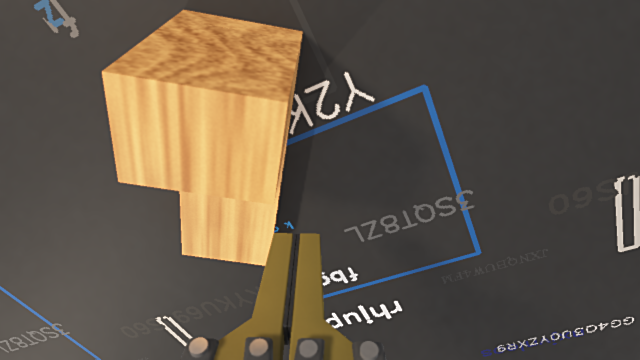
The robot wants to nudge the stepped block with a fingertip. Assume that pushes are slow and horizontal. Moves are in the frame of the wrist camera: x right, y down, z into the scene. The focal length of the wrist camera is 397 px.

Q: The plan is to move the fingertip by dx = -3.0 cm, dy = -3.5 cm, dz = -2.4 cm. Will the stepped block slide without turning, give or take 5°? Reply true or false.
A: false
